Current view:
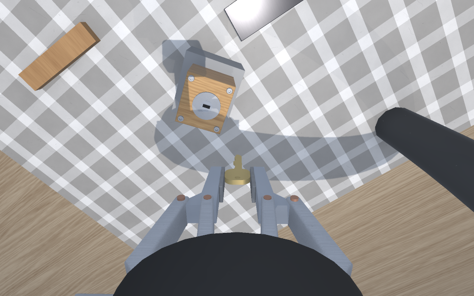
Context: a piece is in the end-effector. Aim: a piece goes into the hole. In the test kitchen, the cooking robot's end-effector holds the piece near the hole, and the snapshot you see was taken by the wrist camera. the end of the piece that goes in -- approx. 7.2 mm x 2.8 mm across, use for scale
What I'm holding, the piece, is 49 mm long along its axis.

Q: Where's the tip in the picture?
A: (237, 156)
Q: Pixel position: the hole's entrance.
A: (206, 106)
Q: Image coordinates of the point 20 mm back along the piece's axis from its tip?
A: (237, 165)
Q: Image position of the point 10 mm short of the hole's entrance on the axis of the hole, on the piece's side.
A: (205, 109)
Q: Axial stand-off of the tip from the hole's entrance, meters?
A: Hard to tell at this size: about 0.0610 to 0.0890 m. A closer look would help.
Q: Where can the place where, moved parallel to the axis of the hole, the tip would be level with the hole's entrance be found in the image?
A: (233, 128)
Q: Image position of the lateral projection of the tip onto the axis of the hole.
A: (202, 129)
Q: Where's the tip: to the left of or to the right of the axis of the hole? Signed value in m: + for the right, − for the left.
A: 0.0304
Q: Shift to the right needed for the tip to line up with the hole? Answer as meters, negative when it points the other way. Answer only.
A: -0.0304
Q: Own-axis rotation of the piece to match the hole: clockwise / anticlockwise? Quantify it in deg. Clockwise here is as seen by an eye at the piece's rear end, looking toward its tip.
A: Unclear from this view: probably between 35.0° clockwise and 1.0° anticlockwise. I'd look again from closer, or from another side.
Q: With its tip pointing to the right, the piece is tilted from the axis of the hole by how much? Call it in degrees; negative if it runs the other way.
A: 3.7
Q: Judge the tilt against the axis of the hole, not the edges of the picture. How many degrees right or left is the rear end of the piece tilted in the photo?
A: 3.7° left.
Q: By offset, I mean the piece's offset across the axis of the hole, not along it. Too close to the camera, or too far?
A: Too far.
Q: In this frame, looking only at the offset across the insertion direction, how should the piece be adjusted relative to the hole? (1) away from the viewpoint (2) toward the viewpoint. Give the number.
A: 2
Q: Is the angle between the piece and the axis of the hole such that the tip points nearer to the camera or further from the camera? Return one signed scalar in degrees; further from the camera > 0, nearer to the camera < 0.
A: 6.4
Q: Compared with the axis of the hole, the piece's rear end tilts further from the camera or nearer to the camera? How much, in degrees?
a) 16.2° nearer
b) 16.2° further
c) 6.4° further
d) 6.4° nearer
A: d
